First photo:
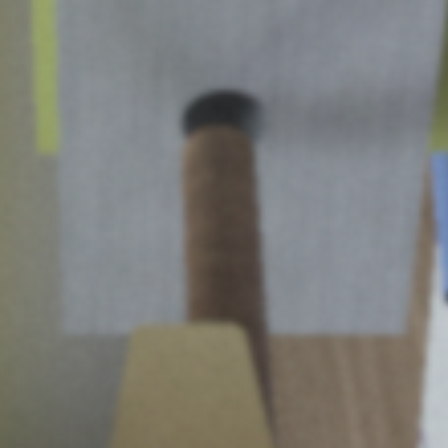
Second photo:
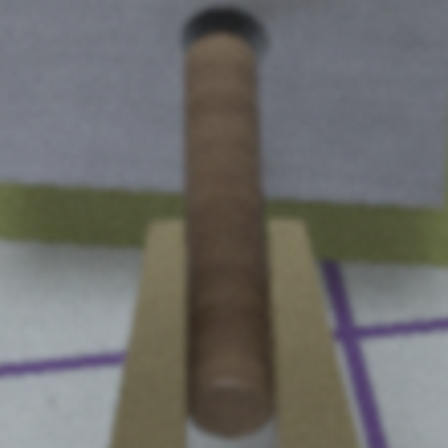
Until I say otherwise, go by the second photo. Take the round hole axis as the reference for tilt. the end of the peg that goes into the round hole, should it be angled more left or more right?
right
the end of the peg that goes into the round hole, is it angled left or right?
left
